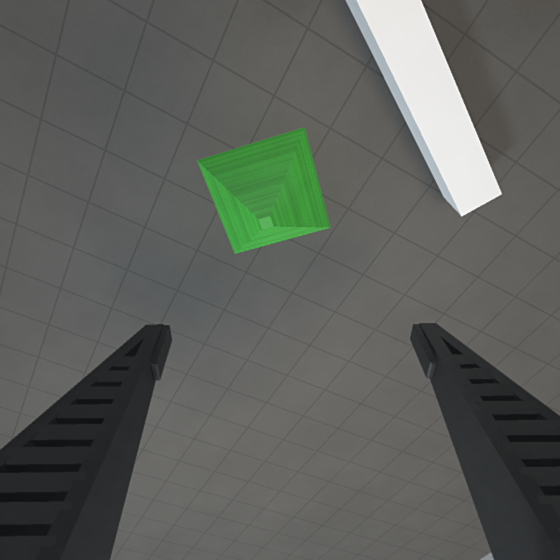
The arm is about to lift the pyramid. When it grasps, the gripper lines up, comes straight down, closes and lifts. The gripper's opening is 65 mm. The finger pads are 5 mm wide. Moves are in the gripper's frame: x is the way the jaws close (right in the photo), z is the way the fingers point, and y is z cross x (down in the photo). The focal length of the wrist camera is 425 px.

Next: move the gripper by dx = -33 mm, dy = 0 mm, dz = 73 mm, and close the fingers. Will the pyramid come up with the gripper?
No.
